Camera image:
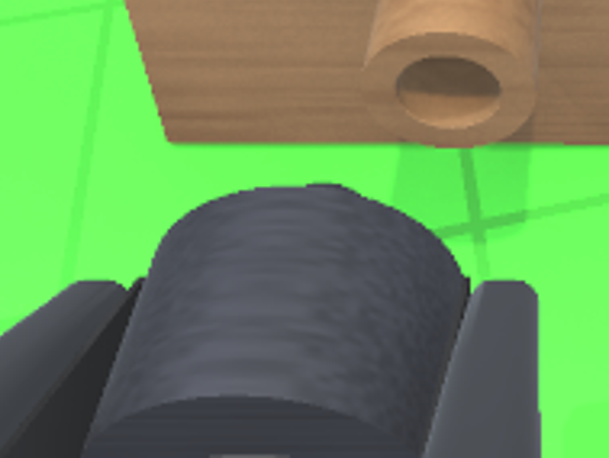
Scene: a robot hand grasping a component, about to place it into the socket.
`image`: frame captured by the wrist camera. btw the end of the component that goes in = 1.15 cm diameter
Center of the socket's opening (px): (448, 92)
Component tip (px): (328, 210)
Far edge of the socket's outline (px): (441, 126)
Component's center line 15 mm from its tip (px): (297, 346)
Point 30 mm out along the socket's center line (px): (411, 349)
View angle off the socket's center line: 51°
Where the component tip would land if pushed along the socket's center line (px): (353, 100)
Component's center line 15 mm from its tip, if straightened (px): (297, 350)
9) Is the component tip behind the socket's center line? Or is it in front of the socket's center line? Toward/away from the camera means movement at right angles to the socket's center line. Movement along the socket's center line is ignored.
Behind
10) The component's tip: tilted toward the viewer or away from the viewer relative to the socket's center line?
Away
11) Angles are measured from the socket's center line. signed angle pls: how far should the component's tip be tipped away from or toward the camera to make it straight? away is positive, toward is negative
-3°
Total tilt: 3°
